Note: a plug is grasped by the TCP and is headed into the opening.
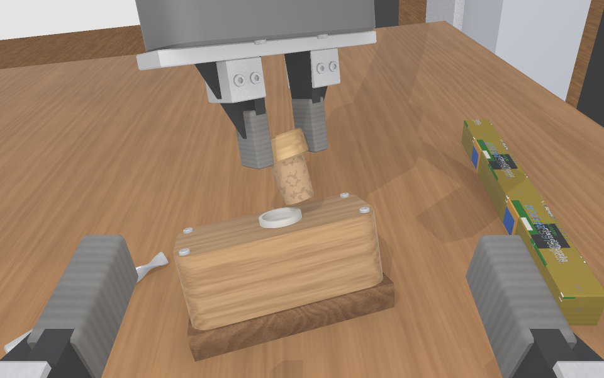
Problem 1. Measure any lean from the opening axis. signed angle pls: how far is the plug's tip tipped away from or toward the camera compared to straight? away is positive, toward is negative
-7°
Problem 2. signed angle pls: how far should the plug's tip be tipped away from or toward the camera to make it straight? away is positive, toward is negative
+7°
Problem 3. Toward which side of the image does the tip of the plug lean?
Right
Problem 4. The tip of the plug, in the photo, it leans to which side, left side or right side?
right
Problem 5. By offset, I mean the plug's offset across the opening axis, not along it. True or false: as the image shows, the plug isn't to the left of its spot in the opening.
True
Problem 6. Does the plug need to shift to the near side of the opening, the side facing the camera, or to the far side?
near
